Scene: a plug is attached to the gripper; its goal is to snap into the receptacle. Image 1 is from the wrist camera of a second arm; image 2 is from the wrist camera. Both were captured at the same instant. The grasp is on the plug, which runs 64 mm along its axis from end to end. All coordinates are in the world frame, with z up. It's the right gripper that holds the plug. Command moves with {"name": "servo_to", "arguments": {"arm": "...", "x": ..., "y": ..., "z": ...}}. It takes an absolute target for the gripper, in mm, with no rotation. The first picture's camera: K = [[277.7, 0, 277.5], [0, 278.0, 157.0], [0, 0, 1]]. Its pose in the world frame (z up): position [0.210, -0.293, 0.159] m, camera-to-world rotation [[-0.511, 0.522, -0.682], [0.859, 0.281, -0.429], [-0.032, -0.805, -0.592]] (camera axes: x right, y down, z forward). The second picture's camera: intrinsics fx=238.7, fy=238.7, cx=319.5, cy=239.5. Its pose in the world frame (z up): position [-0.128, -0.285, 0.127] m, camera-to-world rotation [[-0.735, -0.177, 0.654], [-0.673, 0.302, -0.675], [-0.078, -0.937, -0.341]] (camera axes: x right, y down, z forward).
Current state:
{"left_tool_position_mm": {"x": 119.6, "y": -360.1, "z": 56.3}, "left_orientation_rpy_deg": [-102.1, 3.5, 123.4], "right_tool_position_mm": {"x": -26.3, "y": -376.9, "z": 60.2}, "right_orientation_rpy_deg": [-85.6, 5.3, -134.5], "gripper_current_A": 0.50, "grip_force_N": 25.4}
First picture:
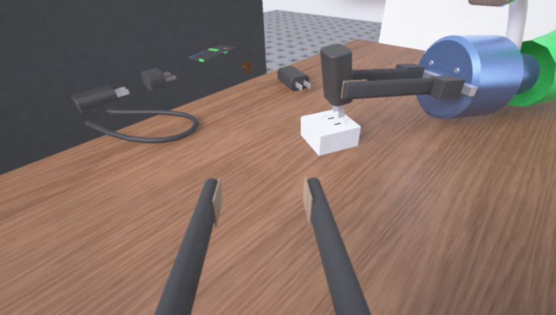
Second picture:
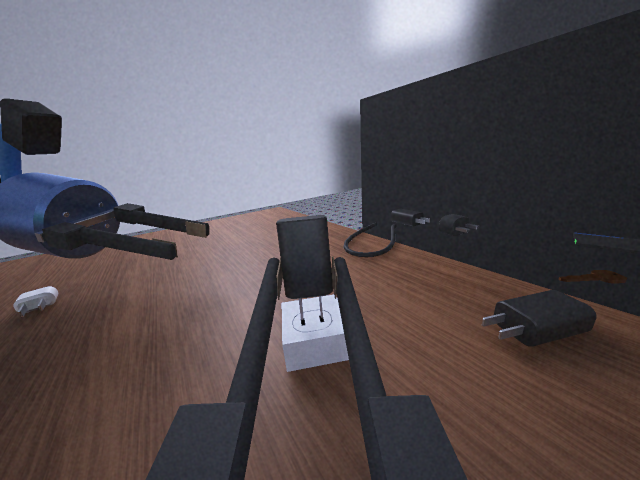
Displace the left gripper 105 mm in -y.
{"name": "servo_to", "arguments": {"arm": "left", "x": 119.6, "y": -465.1, "z": 56.3}}
